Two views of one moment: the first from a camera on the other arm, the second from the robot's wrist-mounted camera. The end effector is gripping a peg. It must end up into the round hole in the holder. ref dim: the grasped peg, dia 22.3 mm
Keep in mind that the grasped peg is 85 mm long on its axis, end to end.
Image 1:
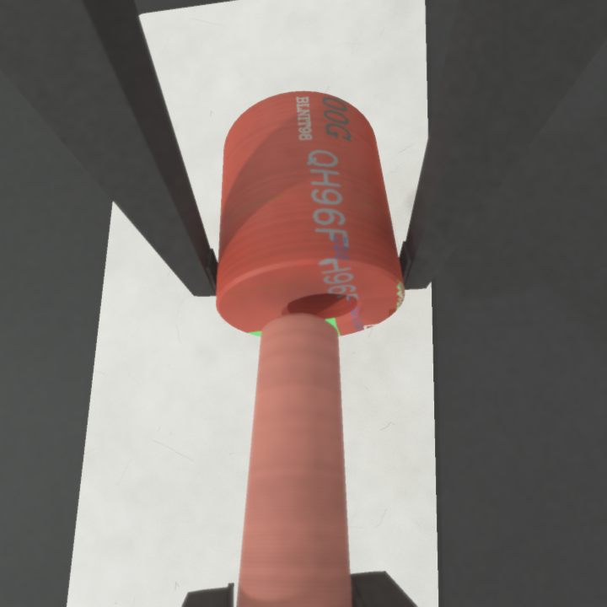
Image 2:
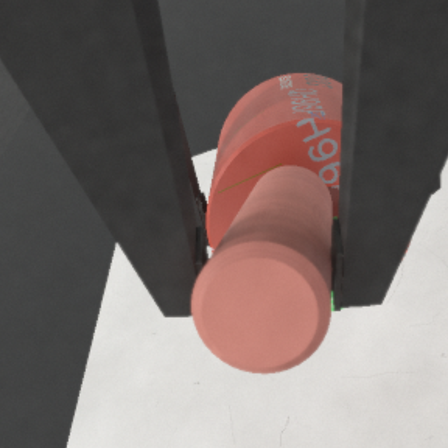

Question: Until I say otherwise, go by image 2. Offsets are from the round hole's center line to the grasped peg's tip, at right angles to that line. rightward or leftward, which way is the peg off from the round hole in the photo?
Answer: leftward
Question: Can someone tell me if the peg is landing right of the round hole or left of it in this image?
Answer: It's landing left of it.
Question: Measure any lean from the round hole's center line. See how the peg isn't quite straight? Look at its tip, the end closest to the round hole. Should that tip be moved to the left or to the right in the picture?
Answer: Left
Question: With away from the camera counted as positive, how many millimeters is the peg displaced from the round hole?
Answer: -13 mm
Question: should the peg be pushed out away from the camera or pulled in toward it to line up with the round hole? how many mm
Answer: pushed out away from the camera, 13 mm
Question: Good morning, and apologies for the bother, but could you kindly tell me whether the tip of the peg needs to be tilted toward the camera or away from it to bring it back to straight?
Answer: Toward
